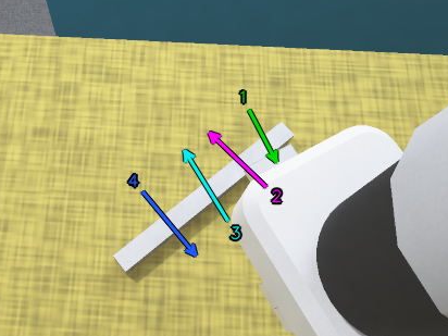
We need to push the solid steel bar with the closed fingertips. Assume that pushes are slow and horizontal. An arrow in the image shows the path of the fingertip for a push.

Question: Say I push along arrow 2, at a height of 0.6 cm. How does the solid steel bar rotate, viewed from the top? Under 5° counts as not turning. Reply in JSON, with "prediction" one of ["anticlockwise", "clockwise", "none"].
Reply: {"prediction": "anticlockwise"}
